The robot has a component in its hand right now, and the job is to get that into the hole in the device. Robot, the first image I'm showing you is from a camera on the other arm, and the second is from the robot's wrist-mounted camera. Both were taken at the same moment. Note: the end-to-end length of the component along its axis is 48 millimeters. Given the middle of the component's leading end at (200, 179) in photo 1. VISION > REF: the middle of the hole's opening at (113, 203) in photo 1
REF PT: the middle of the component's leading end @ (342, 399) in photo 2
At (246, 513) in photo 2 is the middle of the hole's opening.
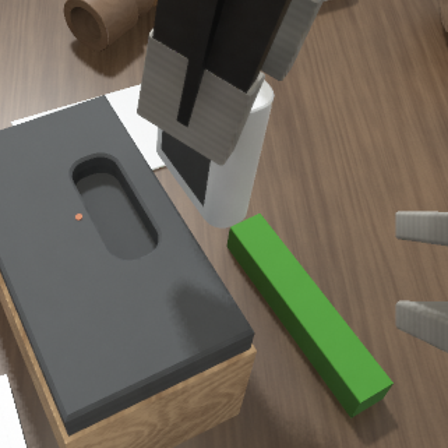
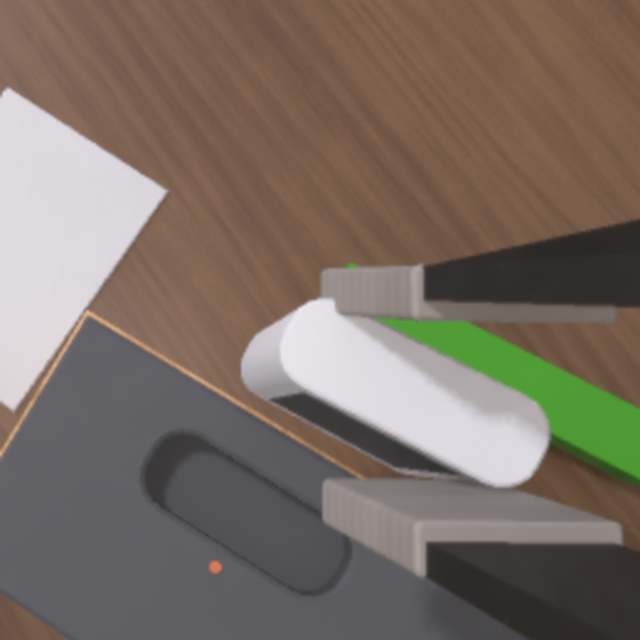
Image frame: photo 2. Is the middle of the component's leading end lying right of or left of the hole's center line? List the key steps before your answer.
Leading end at (342, 399), hole at (246, 513)
Gap along the axis ≈ 1.4 mm
Pushed straight in, it lands at (341, 400)
Its miss has a component of 100.3 px right
Scale that way ≈ 5.83 px/mm
Offset = 100.3 / 5.83 = 17.2 mm
Final answer: Right
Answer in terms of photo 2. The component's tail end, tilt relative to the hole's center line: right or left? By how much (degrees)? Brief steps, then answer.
Leading end at (342, 399)
30 mm back along its center line: (382, 394)
If it were straight, that would be at (378, 396)
The difference has a component of 4.3 px right
At about 6.9 px/mm, that's 4.3 / 6.9 = 0.6 mm
Its tail end leans asin(0.6 / 30) = 1° that way, so its leading end points left
Final answer: 1° right
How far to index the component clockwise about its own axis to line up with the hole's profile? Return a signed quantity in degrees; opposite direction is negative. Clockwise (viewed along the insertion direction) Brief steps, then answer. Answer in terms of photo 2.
Across its leading end, its midline runs from (326, 430) to (358, 369)
Matched to the hole, that would run from (325, 429) to (360, 370)
So it's rolled about 3° counterclockwise
Final answer: +3
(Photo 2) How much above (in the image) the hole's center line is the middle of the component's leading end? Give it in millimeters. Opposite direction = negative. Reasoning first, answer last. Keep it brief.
Leading end at (342, 399), hole at (246, 513)
Gap along the axis ≈ 1.4 mm
Pushed straight in, it lands at (341, 400)
Its miss has a component of 114.4 px up in the image
Scale that way ≈ 5.74 px/mm
Offset = 114.4 / 5.74 = 19.9 mm
Final answer: +19.9
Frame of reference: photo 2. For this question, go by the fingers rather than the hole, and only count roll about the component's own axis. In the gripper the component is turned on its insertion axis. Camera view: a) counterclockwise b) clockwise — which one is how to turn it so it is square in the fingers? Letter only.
a
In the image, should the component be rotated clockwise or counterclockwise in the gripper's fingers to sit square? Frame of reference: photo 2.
counterclockwise
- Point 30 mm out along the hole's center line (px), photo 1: (110, 134)
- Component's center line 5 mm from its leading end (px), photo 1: (201, 168)
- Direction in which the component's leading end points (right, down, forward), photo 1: [-0.03, 0.63, 0.78]
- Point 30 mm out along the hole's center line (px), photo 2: (267, 528)
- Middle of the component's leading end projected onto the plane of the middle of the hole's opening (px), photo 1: (199, 182)
